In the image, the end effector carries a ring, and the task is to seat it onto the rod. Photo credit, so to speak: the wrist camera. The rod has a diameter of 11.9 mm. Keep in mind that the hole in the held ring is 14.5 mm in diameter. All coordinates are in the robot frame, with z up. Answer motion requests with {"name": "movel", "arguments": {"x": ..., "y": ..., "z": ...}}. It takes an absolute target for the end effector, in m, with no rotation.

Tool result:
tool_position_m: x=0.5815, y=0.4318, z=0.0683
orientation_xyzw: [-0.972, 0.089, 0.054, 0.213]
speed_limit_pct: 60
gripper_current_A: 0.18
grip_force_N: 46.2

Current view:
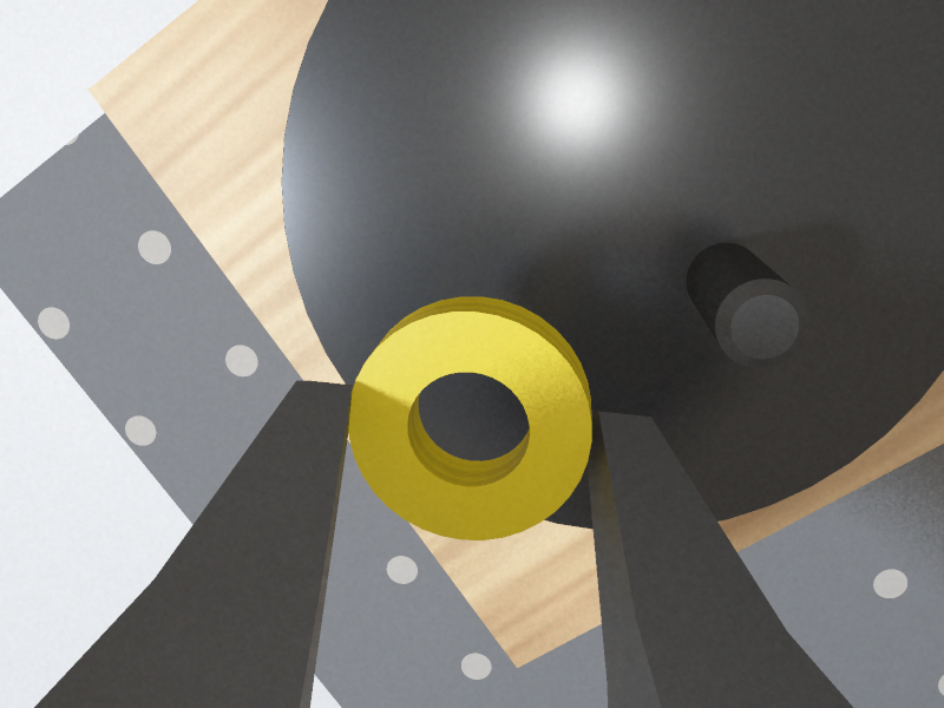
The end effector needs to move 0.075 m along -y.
{"name": "movel", "arguments": {"x": 0.5815, "y": 0.3568, "z": 0.0683}}
